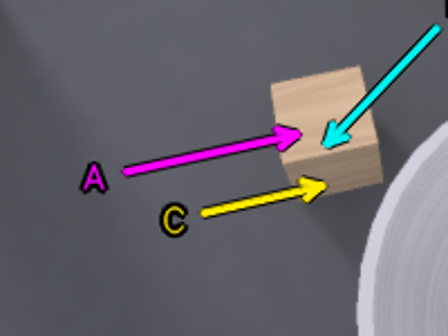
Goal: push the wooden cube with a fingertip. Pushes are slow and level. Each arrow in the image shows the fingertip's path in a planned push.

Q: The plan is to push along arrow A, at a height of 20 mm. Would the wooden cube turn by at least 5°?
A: No
